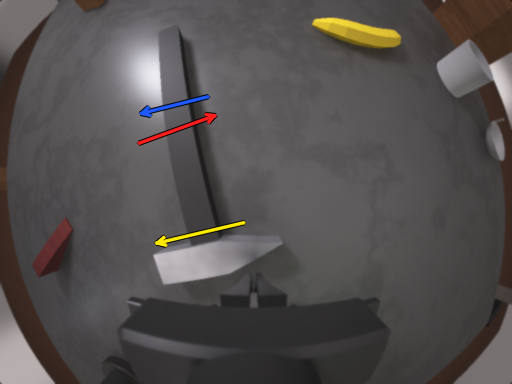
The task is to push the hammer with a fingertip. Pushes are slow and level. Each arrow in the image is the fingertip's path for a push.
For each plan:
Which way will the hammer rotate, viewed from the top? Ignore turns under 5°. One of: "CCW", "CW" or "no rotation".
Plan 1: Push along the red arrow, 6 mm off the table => CW
